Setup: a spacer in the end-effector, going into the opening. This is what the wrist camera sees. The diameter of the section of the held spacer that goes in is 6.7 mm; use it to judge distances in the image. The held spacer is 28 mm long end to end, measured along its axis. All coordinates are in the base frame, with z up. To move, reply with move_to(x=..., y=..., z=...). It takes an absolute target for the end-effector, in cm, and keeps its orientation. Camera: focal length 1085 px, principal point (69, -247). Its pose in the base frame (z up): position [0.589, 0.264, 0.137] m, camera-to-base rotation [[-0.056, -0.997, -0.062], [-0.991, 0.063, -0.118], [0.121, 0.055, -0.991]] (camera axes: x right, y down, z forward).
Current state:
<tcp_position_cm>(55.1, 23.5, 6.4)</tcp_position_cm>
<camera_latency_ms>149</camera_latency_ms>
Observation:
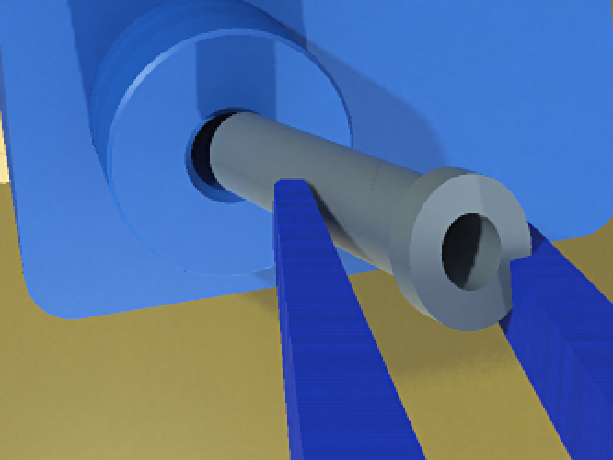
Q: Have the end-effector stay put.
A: move_to(x=55.1, y=23.5, z=6.4)
